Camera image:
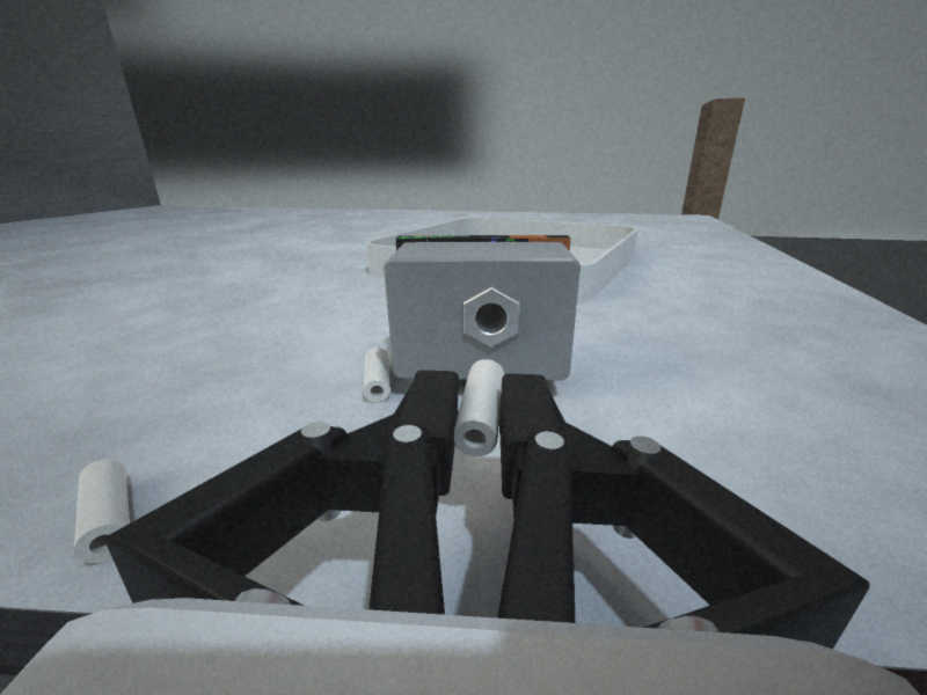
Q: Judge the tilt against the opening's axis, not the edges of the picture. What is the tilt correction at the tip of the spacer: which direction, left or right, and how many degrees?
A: Left, 5°
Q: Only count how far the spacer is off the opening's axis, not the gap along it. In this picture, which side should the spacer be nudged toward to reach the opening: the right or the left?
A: It should be nudged toward the right.
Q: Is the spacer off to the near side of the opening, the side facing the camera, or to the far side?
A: far
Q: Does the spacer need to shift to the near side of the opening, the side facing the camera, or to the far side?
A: near
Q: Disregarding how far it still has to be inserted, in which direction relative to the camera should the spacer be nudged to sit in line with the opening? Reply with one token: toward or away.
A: toward
